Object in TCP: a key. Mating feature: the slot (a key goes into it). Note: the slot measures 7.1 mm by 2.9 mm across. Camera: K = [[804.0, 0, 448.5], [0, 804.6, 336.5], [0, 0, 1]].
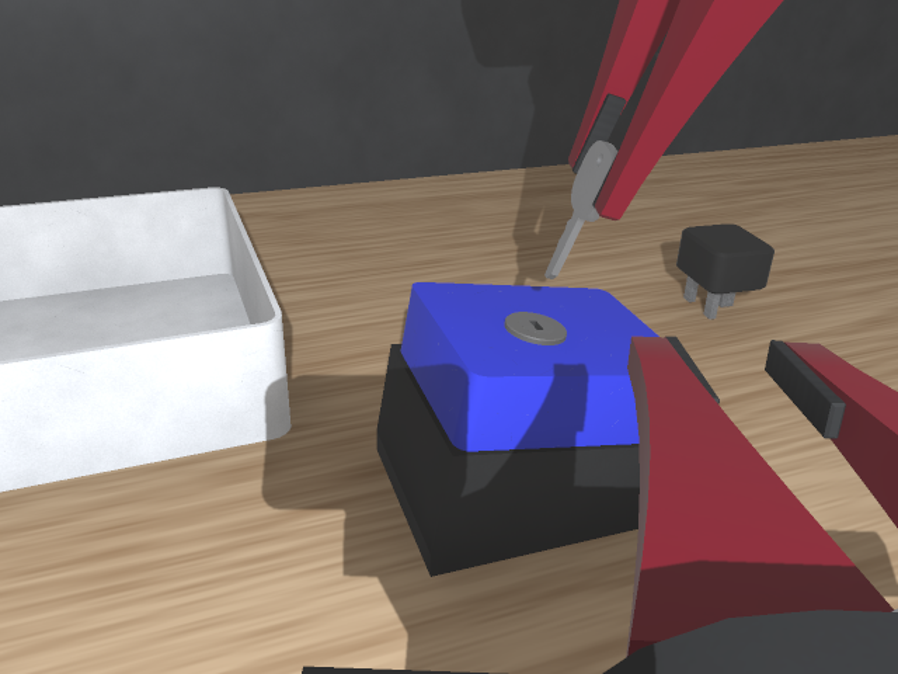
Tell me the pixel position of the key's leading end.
(548, 277)
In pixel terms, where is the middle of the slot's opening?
(536, 325)
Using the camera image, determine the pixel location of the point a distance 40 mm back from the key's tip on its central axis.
(599, 173)
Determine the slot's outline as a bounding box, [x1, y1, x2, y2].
[528, 320, 544, 330]
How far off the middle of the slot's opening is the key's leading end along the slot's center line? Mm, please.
18.5 mm
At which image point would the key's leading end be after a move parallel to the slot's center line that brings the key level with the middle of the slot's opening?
(536, 325)
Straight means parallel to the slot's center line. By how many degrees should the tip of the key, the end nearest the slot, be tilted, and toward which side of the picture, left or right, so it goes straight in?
11° to the right
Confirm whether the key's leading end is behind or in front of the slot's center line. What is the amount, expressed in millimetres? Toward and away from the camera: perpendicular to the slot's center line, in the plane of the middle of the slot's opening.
In front, 0.1 mm
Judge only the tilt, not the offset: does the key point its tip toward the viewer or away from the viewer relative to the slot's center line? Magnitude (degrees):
Away, 5°
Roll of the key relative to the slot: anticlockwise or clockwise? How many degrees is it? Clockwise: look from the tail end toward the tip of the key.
Unclear from this view: somewhere between 16° clockwise and 18° anticlockwise. A closer look or another angle would help.
